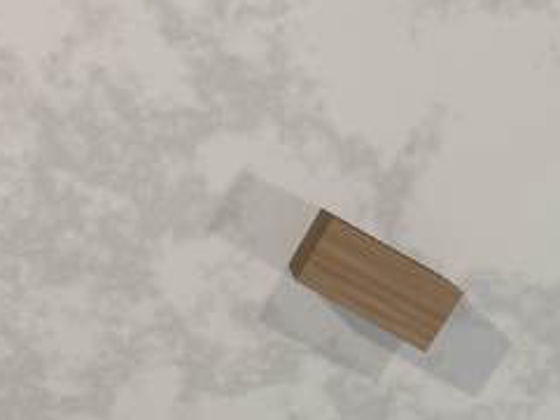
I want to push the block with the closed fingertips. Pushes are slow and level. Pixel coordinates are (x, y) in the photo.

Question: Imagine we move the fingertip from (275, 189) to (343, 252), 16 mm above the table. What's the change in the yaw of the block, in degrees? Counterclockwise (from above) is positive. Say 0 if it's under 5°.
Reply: 0
